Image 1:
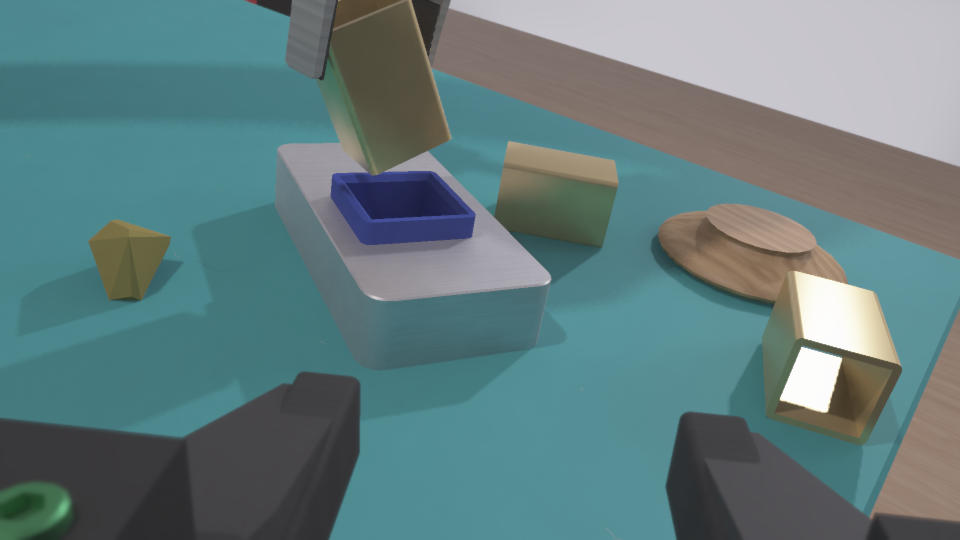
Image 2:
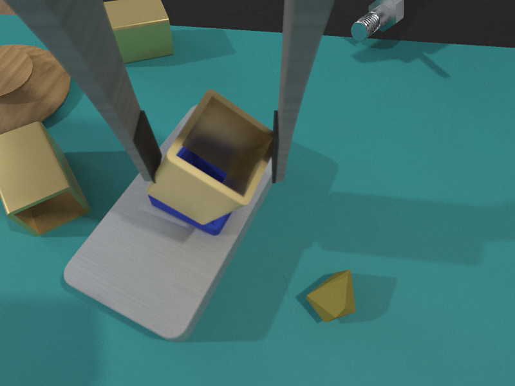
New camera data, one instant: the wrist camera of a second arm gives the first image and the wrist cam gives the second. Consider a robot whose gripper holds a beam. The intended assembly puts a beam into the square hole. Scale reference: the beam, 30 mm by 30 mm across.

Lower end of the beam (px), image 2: (191, 181)
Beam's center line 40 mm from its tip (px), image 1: (357, 30)
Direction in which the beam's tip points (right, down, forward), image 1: [0.24, 0.79, 0.57]
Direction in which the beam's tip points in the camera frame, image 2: [-0.43, 0.22, 0.88]
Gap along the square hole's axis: 14.9 mm
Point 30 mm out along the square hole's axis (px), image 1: (412, 109)
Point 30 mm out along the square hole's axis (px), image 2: (197, 147)

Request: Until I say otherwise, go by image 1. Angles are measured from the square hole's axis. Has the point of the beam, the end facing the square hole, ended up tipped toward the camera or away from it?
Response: Away from it

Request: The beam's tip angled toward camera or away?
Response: away
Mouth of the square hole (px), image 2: (201, 182)

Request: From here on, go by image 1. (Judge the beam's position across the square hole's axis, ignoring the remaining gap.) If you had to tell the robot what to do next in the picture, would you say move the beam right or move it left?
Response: I'd say move it right.

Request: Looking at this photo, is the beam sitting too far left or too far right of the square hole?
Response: It's sitting too far left.
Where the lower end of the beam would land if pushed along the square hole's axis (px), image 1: (391, 184)
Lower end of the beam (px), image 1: (395, 143)
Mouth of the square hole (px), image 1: (402, 194)

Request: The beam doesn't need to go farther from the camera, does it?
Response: No, it doesn't.

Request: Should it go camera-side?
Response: Yes.

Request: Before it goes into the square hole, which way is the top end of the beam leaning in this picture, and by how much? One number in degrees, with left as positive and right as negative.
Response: 22.9°

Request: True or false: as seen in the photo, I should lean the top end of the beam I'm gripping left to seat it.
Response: False
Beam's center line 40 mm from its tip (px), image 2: (220, 152)

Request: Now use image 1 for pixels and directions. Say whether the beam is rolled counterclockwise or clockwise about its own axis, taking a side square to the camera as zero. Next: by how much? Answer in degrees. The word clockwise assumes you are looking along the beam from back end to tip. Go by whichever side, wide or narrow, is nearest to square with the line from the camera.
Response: Counterclockwise, 16.2°

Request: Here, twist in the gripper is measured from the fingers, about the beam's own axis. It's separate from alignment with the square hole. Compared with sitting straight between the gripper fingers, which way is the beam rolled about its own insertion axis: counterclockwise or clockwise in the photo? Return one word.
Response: clockwise

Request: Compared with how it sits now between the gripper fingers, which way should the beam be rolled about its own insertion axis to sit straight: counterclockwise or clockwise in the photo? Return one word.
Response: counterclockwise
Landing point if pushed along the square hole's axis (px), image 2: (194, 196)

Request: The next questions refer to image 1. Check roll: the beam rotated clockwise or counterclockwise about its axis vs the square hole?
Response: Counterclockwise

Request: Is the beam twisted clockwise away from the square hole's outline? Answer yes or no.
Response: No

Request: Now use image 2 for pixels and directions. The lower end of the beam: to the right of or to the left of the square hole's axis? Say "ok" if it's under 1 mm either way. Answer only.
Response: Left
